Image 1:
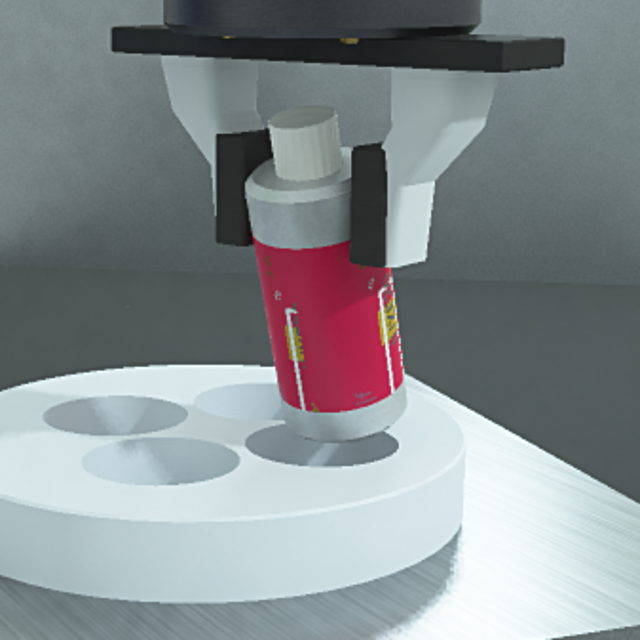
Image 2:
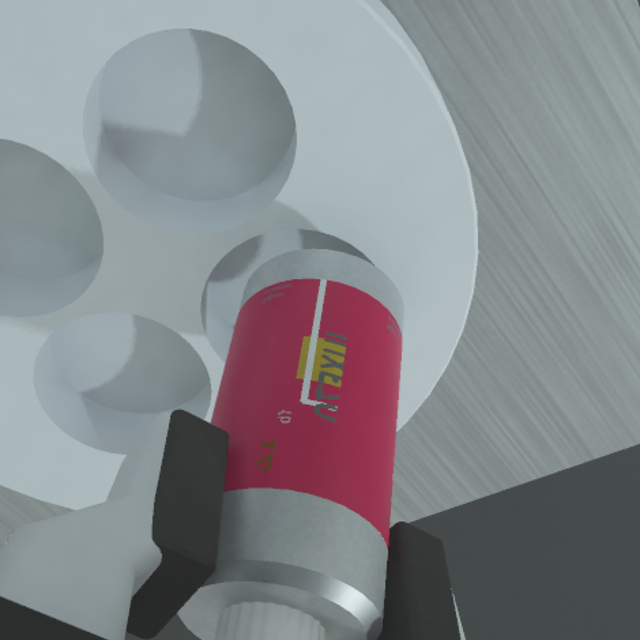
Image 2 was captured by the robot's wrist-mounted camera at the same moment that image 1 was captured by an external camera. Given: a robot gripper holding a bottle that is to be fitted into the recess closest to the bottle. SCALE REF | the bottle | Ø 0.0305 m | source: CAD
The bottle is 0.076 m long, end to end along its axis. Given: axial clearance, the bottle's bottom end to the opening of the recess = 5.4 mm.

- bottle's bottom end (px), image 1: (346, 415)
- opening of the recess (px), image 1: (321, 443)
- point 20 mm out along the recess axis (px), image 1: (322, 362)
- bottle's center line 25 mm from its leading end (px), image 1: (332, 324)
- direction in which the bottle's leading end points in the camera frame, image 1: [0.16, 0.86, 0.49]
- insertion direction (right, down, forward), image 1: [0.00, 0.96, 0.29]
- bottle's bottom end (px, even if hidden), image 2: (324, 302)
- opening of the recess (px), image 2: (295, 314)
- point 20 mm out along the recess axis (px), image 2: (294, 373)
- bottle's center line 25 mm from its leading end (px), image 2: (307, 406)
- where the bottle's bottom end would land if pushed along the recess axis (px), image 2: (323, 287)
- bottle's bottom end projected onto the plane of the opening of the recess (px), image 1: (345, 437)
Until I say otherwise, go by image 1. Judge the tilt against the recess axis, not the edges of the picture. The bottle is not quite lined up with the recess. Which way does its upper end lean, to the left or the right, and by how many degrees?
To the left, 9°
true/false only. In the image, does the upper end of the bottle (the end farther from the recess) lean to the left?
true
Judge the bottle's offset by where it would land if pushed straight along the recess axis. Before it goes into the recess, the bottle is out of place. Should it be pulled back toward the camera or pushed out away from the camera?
Pulled back
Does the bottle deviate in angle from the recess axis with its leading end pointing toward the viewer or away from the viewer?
away
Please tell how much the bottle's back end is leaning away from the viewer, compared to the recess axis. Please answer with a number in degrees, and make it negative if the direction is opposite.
-13
